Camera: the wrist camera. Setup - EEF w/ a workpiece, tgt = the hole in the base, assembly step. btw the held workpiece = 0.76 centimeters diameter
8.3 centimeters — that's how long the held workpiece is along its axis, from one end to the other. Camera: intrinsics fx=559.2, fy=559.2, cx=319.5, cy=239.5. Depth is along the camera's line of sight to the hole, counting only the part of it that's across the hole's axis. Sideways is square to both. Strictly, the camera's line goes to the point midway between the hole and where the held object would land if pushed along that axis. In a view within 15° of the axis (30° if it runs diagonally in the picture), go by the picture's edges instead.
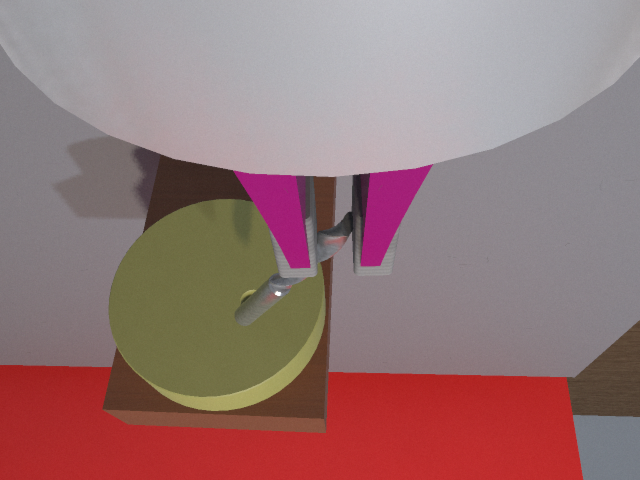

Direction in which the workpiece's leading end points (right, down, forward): [-0.42, 0.39, 0.82]
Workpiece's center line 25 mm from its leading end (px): (267, 295)

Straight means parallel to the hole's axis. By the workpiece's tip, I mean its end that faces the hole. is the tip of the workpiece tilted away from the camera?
yes
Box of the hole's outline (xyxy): [240, 290, 264, 312]

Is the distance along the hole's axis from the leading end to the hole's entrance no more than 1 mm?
No

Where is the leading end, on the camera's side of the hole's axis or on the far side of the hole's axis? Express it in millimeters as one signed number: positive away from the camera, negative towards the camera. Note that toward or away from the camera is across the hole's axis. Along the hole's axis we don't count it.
-10

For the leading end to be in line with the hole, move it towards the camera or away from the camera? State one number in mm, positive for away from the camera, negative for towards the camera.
10

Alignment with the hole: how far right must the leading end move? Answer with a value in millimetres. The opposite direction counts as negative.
5
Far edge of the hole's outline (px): (248, 291)
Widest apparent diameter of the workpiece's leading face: 16 px
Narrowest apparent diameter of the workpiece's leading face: 15 px
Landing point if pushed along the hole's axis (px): (249, 328)
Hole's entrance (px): (252, 301)

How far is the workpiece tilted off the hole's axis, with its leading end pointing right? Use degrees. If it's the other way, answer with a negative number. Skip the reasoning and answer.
-23

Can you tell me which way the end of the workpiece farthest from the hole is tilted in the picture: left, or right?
Right
